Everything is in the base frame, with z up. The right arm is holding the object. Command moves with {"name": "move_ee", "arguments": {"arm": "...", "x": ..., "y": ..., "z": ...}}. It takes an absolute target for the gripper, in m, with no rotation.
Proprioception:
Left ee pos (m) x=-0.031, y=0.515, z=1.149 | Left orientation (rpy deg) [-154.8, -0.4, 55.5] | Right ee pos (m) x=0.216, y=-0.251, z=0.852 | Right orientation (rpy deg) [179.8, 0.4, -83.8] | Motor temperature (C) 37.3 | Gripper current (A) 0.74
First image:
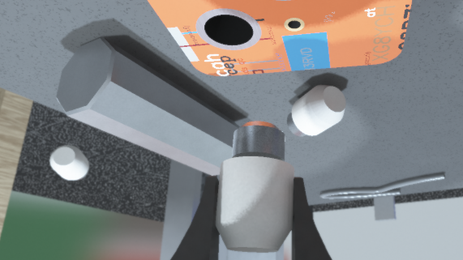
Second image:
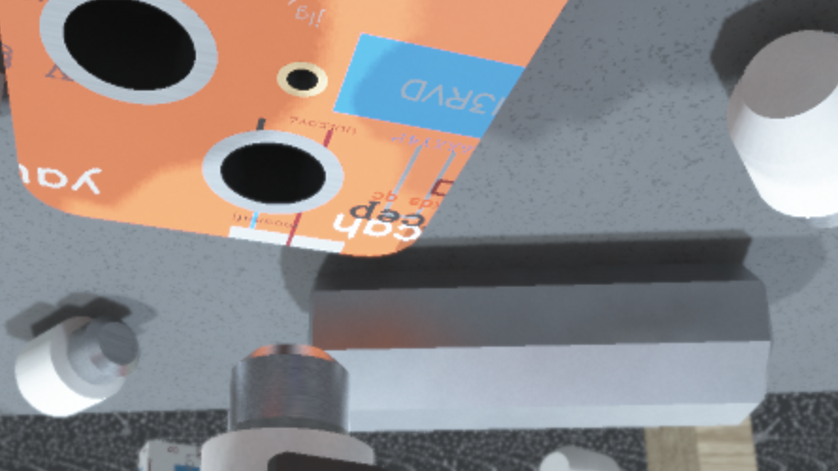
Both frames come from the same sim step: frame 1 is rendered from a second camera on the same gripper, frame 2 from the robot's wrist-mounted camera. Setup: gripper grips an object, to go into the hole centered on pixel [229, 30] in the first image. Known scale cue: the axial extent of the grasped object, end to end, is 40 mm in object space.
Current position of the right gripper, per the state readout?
x=0.216, y=-0.251, z=0.852

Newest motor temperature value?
37.3 C

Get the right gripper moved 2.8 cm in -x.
{"name": "move_ee", "arguments": {"arm": "right", "x": 0.188, "y": -0.251, "z": 0.852}}
